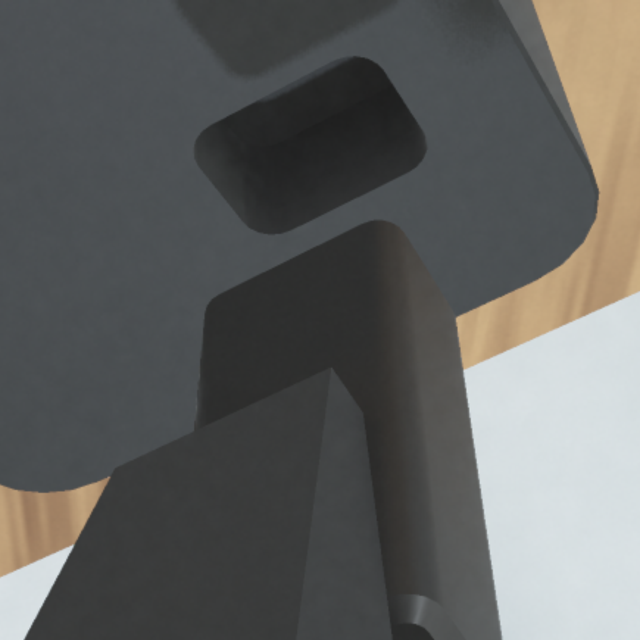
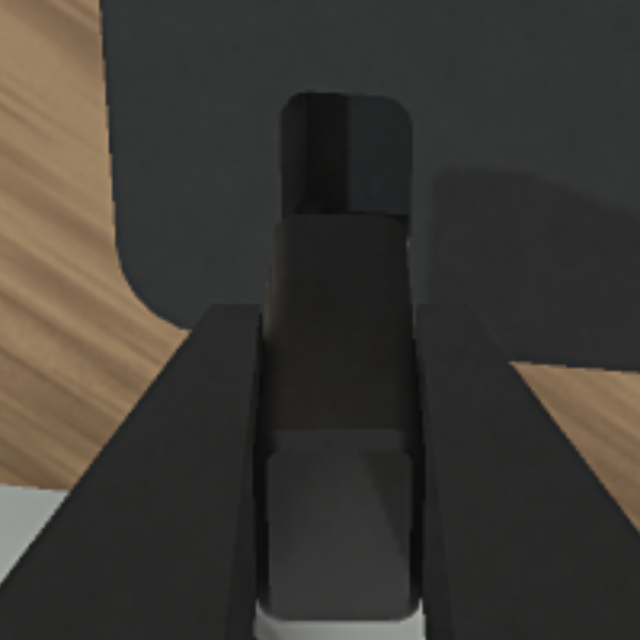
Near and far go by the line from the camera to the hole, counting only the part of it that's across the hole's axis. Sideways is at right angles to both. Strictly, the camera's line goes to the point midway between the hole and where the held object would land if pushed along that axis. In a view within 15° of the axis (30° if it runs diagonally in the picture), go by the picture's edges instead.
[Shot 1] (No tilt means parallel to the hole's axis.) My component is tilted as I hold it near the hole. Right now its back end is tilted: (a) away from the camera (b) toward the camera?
b

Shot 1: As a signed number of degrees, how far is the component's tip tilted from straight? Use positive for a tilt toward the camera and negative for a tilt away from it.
-11°

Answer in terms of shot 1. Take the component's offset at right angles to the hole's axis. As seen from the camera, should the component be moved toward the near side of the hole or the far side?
far

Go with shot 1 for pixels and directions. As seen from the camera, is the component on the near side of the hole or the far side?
near

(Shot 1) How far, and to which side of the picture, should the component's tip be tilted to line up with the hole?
4° to the left
